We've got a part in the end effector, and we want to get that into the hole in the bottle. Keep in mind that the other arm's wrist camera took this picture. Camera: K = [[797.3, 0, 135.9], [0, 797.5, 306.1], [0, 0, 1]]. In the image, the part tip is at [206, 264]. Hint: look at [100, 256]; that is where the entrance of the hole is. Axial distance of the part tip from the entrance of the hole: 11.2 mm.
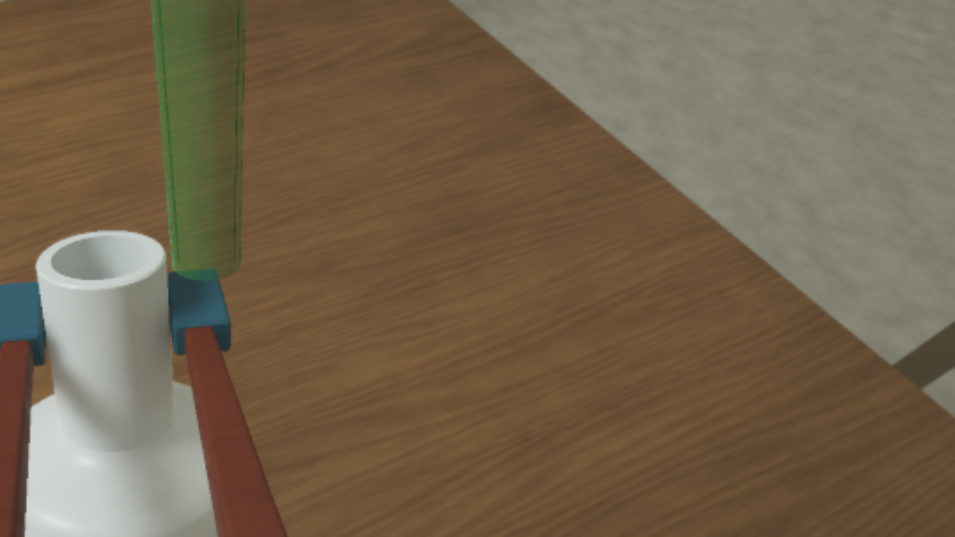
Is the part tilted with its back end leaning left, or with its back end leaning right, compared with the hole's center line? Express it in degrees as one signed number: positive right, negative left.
0

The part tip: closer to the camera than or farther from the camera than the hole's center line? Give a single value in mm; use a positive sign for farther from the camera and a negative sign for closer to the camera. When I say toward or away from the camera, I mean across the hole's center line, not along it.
-28

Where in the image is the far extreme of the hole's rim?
[101, 236]

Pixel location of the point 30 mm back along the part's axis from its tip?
[199, 45]

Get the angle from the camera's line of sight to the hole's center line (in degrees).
64 deg

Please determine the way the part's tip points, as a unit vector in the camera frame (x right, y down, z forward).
[0.07, 0.87, 0.49]

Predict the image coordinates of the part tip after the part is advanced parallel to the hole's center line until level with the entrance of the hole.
[208, 332]

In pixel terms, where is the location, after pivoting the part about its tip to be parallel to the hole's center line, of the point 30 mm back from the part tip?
[199, 45]

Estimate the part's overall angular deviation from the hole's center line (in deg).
0 deg
